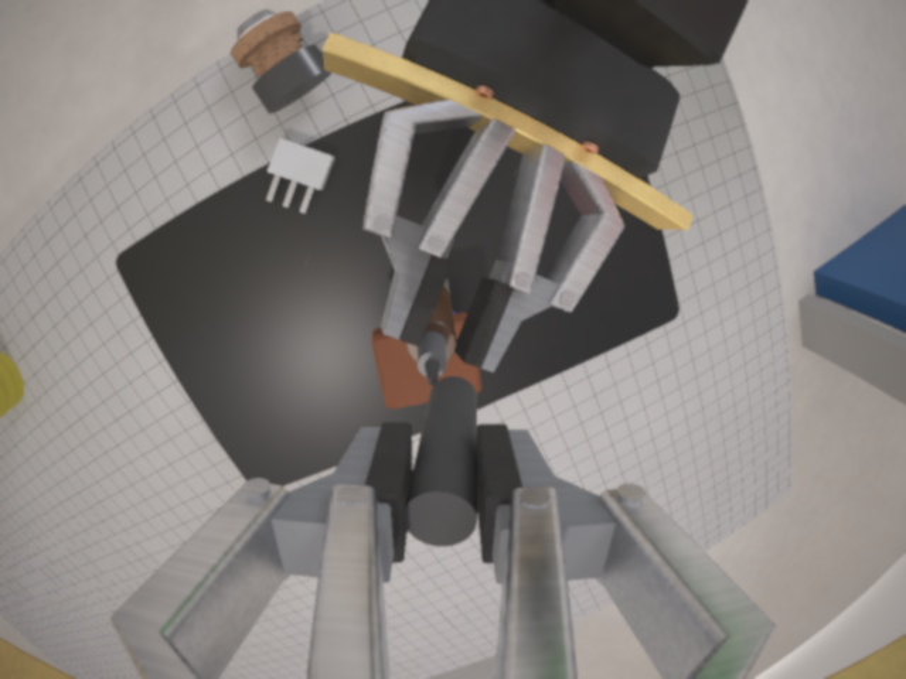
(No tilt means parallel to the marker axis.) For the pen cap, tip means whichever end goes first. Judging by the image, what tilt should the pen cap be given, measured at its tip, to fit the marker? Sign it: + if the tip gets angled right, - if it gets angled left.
-5°

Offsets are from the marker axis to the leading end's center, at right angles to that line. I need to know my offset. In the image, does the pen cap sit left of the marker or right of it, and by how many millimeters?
Right of it, 5.0 mm

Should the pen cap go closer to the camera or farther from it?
Closer

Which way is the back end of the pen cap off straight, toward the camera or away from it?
Toward the camera, by 7°.
